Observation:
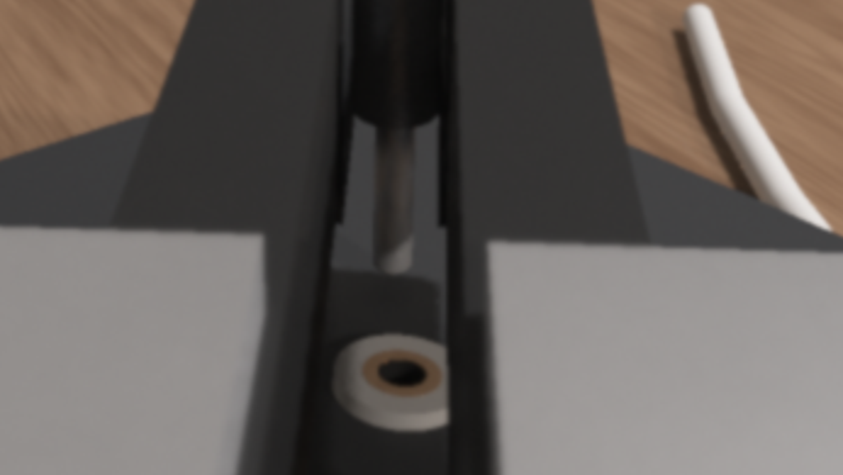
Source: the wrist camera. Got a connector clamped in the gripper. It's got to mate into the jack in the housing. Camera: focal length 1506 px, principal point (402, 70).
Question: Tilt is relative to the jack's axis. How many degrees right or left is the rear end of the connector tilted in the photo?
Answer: 4° left.

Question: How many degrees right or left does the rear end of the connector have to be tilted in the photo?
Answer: 4° right.

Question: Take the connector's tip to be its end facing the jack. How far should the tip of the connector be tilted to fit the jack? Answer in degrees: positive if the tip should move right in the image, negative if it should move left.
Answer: -4°

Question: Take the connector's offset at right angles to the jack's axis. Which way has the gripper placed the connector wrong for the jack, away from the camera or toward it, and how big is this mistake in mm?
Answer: Away from the camera, 18.1 mm.

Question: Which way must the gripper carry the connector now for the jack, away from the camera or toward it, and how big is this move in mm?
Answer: Toward the camera, 18.1 mm.

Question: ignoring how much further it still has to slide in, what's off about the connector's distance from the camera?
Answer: it's too far

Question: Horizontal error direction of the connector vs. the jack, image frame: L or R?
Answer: L

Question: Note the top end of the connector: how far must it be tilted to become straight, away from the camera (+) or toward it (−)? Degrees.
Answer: 3°
